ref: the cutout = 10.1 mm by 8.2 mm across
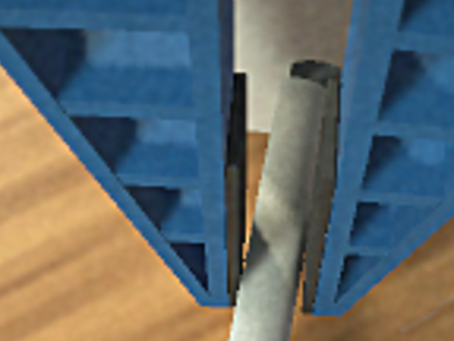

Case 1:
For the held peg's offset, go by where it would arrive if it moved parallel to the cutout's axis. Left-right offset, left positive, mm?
2 mm

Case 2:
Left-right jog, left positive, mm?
-2 mm

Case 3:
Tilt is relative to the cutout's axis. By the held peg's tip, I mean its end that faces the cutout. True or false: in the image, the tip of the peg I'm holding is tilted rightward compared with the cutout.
True

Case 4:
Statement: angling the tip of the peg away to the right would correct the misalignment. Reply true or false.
false
